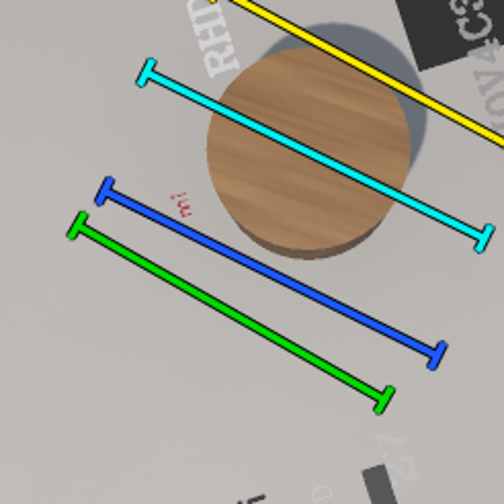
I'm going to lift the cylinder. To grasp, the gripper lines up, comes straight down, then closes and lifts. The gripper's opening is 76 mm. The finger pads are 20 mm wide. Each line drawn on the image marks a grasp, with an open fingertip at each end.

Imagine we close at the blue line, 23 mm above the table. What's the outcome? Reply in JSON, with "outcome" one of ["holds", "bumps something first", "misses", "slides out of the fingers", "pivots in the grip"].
{"outcome": "slides out of the fingers"}
